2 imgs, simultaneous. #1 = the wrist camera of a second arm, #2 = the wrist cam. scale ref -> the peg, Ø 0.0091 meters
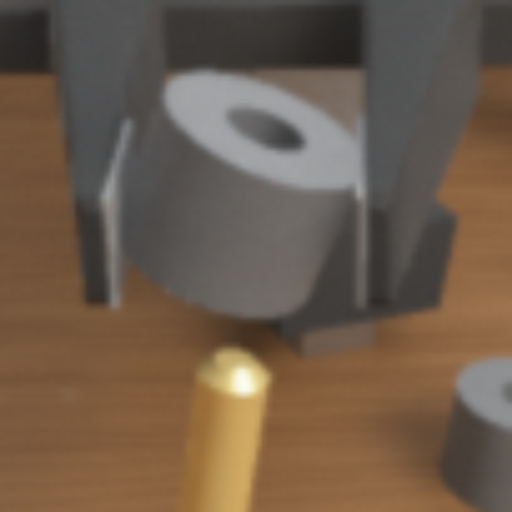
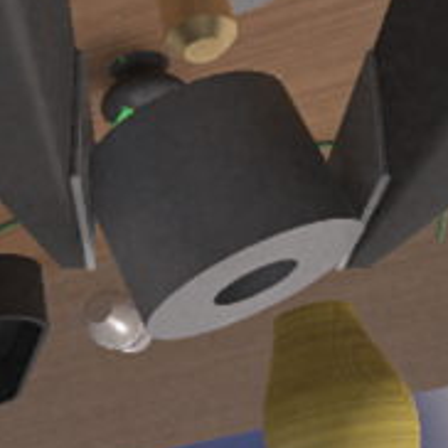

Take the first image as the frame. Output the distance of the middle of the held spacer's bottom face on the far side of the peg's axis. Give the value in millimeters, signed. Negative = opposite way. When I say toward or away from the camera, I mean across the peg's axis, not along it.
2
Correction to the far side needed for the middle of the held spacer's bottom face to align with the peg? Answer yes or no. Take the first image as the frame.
no
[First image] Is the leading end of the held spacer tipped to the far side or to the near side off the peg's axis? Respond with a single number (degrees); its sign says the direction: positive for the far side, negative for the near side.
1
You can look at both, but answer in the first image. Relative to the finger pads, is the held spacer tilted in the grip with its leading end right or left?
left
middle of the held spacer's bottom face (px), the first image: [209, 256]
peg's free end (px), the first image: [234, 360]
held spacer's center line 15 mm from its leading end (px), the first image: [253, 157]
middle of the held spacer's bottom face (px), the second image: [184, 141]
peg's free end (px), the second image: [204, 50]
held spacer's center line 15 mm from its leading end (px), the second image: [239, 251]
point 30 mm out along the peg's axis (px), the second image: [253, 273]
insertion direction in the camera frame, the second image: [-0.17, -0.91, 0.37]
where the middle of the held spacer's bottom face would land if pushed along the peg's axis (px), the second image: [164, 46]
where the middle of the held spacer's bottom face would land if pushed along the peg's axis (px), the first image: [197, 346]
